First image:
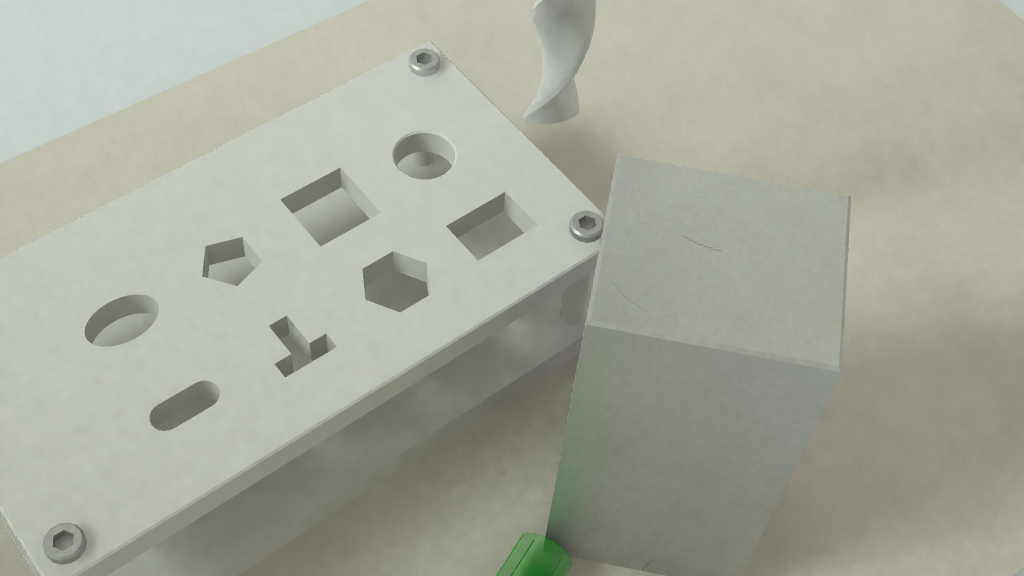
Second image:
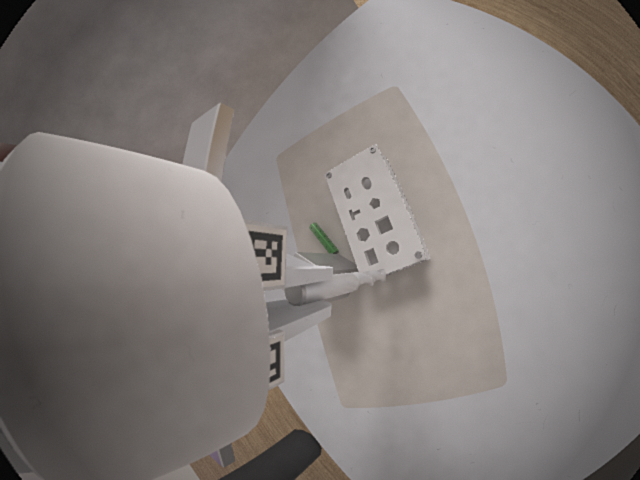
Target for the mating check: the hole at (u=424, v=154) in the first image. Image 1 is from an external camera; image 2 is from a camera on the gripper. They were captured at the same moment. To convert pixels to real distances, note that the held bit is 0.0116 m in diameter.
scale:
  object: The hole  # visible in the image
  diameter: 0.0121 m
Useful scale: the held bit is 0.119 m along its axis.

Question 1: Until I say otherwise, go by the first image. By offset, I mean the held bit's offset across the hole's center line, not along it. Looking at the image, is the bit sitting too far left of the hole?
No
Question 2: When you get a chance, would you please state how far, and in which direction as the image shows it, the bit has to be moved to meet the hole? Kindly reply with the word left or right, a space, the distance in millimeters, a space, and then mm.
left 24.2 mm
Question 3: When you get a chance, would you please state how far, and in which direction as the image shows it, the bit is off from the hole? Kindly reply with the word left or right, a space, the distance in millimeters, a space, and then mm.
right 24.2 mm
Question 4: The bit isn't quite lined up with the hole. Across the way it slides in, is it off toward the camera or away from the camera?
away
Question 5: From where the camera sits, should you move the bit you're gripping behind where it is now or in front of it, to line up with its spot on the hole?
In front
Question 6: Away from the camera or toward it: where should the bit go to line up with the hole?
Toward it
